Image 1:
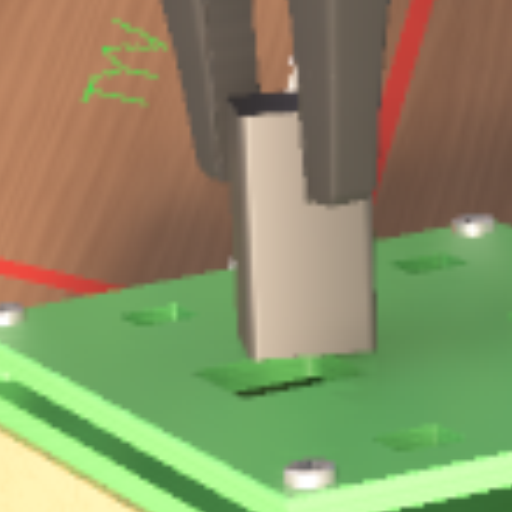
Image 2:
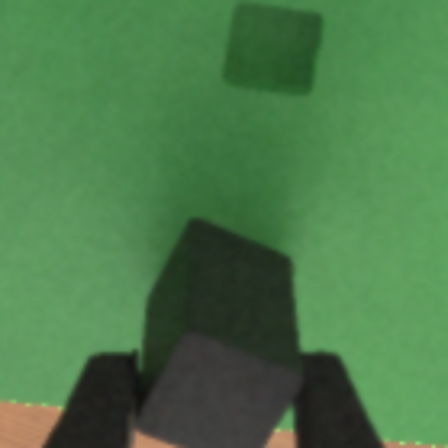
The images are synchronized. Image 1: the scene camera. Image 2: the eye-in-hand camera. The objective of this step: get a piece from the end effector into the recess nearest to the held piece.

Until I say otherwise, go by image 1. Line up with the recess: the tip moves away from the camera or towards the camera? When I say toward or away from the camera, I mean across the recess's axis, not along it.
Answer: towards

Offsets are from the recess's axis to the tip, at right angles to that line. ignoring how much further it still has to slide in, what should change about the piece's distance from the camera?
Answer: make it closer

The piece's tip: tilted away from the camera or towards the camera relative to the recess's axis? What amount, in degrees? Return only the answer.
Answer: 1° towards

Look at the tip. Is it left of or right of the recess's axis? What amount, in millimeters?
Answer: 3.9 mm right

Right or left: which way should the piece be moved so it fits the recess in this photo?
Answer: left

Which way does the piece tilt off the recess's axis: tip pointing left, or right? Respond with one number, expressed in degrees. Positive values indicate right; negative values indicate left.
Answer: -2

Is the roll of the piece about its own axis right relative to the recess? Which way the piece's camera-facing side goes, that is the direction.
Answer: no

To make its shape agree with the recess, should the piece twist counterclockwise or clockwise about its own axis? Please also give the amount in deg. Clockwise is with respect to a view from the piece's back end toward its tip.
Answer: 17° counterclockwise

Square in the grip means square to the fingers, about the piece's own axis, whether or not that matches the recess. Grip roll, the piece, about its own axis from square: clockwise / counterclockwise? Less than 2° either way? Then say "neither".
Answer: clockwise
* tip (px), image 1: (306, 342)
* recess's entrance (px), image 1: (279, 372)
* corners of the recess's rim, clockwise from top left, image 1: (189, 372), (313, 347), (371, 373), (243, 398)
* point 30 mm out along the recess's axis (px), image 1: (259, 141)
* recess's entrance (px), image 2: (229, 302)
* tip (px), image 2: (219, 281)
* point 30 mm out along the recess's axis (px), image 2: (229, 427)
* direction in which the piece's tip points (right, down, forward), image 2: [-0.07, -0.46, 0.88]
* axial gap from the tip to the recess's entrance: 2.7 mm
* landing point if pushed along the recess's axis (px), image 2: (219, 272)
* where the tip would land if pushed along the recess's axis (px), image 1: (308, 362)

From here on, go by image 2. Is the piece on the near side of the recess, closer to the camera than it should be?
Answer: Yes

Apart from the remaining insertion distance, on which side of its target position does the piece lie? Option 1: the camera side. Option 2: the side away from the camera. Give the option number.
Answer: 1
